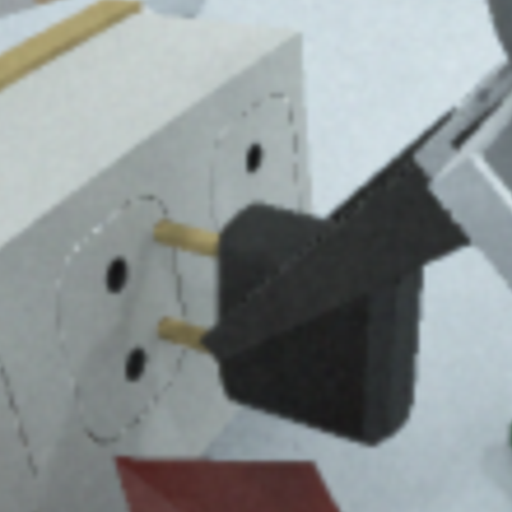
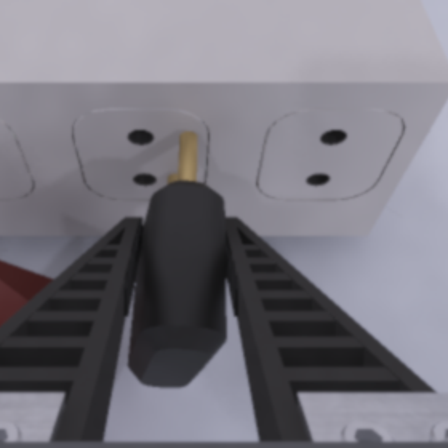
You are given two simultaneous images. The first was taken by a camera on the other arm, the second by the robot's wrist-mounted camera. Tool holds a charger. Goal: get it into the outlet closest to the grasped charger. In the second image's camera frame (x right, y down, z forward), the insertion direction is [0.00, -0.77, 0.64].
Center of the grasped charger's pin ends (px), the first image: x=160, y=280
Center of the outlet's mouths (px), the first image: x=126, y=321
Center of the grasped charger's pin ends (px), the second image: x=181, y=156
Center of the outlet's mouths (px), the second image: x=142, y=159
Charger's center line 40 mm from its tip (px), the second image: x=174, y=322
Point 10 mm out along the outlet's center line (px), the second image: x=141, y=194
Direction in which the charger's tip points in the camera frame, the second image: [0.04, -0.77, 0.63]
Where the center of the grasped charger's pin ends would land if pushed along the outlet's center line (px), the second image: x=181, y=153
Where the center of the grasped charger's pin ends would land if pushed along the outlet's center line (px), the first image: x=155, y=278
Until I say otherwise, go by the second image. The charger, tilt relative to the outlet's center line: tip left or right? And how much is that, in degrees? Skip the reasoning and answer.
Right, 2°
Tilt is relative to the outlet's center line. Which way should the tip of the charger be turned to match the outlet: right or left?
Left
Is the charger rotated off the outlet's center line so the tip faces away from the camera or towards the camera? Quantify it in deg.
Towards, 1°
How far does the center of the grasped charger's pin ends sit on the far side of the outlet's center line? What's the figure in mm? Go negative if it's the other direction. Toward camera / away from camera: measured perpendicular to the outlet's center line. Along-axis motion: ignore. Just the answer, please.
-3
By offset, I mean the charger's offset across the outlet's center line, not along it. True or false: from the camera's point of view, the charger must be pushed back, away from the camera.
True
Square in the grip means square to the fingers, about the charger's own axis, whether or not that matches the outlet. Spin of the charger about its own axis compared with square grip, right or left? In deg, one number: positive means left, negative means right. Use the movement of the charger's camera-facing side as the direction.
-10
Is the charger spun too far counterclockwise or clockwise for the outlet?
Clockwise
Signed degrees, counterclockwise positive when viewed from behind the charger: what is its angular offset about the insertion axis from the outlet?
-10
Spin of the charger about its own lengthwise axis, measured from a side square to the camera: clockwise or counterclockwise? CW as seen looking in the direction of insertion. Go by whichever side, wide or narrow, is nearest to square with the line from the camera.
Clockwise
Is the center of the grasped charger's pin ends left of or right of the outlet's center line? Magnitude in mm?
Right, 10 mm
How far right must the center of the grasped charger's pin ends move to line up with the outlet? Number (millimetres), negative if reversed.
-10
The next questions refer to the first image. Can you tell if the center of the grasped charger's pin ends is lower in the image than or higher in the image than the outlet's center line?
Higher
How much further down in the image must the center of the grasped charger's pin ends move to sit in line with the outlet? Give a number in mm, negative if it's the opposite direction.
9
